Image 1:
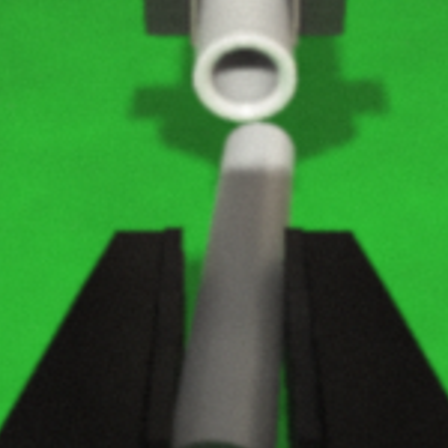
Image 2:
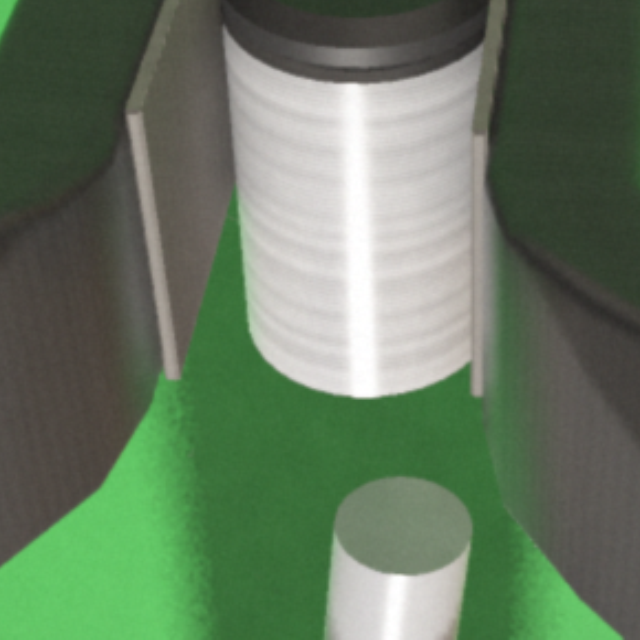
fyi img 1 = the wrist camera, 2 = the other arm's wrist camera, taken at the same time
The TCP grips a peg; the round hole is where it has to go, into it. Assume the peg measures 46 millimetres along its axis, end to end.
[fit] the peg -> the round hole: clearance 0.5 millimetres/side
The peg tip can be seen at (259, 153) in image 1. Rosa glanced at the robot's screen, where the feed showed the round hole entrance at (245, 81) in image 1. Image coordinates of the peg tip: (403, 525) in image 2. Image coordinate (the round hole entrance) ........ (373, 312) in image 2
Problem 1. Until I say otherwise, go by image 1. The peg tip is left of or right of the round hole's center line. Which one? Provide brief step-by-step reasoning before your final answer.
Leading end at (259, 153), round hole at (245, 81)
Gap along the axis ≈ 17.2 mm
Pushed straight in, it lands at (256, 76)
Its miss has a component of 11.4 px right
Scale that way ≈ 7.35 px/mm
Offset = 11.4 / 7.35 = 1.6 mm
Answer: Right
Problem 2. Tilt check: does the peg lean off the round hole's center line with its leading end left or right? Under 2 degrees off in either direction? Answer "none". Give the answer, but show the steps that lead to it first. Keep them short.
Leading end at (259, 153)
30 mm back along its center line: (237, 329)
If it were straight, that would be at (267, 351)
The difference has a component of 28.8 px left
At about 10.85 px/mm, that's 28.8 / 10.85 = 2.7 mm
Its back end leans asin(2.7 / 30) = 5° that way, so its leading end points right
Answer: Right
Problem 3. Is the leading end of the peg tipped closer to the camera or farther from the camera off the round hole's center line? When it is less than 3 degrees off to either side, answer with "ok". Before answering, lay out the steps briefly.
Leading end at (259, 153)
30 mm back along its center line: (237, 329)
If it were straight, that would be at (267, 351)
The difference has a component of 20.7 px closer to the camera
At about 7.58 px/mm, that's 20.7 / 7.58 = 2.7 mm
Its back end leans asin(2.7 / 30) = 5° that way, so its leading end points farther from the camera
Answer: Farther
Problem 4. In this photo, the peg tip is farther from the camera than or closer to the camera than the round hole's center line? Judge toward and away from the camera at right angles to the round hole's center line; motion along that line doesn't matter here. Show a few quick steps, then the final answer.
Image 1: leading end at (259, 153), round hole at (245, 81)
Image 2: leading end at (403, 525), round hole at (373, 312)
Let g be the gap along the axis, d the offset away from image 1's camera, and s the offset to the right in image 1
s ≈ 1.5 mm
In image 1 it looks 8.7 mm out along the axis: 0.55 g + 0.84 d - 0.01 s = 8.7
In image 2 it looks 13.2 mm out along the axis: 0.73 g - 0.67 d + 0.13 s = 13.2
Solving: g = 17.1 mm, d = -0.8 mm
Answer: Closer
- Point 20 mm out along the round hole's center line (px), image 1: (247, 173)
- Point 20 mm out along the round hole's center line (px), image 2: (382, 543)
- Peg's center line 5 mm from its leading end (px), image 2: (397, 582)
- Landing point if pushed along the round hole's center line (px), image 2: (398, 323)
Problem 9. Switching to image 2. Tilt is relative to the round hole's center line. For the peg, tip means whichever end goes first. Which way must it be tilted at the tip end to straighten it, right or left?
left
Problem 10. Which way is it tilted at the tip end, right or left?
right
